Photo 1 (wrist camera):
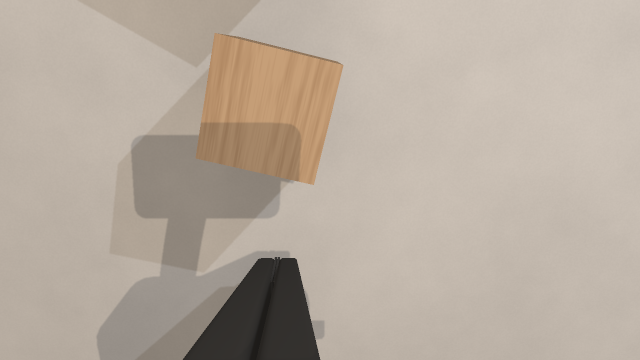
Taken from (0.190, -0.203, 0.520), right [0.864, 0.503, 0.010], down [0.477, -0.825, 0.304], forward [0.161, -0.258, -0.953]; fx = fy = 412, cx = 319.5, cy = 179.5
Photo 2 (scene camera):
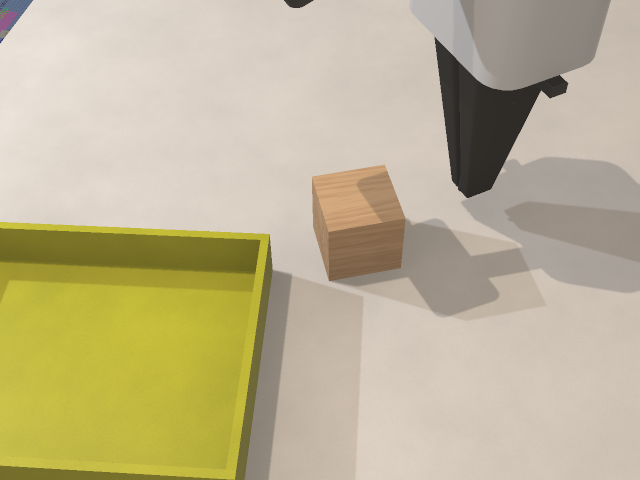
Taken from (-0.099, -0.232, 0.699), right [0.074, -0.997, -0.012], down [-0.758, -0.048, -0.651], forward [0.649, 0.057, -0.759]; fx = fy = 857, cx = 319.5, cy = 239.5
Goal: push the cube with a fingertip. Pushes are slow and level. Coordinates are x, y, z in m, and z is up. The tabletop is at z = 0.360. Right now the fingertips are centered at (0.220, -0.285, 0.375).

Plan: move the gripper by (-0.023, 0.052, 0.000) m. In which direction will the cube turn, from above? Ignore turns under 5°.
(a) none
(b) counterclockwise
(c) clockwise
b

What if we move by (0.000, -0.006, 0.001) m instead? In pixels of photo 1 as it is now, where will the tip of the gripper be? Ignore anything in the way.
(270, 286)
